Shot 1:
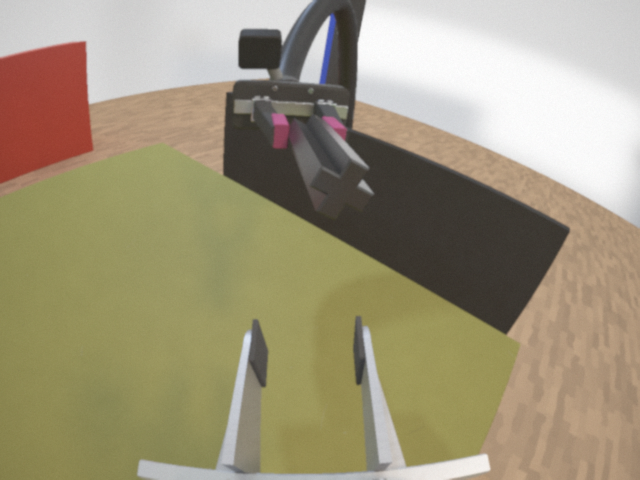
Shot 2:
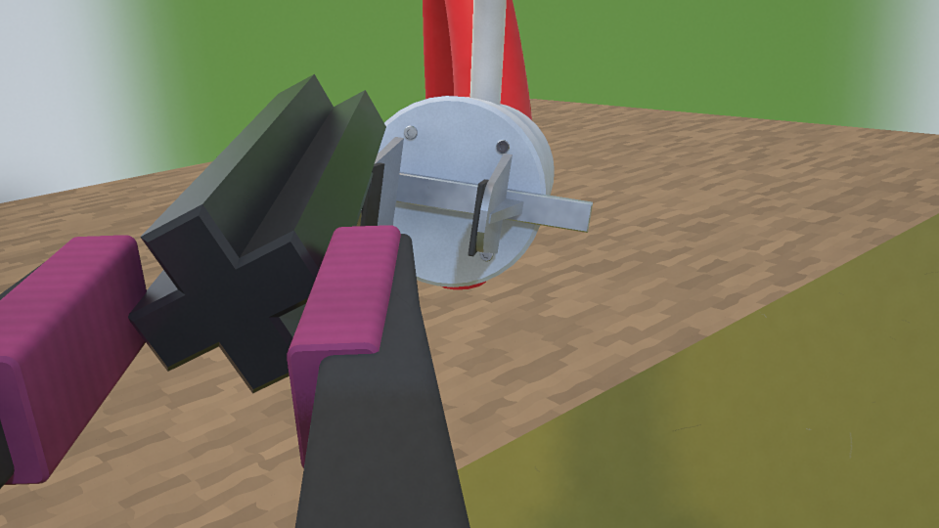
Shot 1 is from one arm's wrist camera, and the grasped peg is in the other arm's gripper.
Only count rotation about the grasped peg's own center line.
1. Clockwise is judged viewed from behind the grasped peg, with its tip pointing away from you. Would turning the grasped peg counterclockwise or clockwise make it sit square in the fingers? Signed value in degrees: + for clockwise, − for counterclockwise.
+25
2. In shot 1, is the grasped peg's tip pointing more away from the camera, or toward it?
Toward
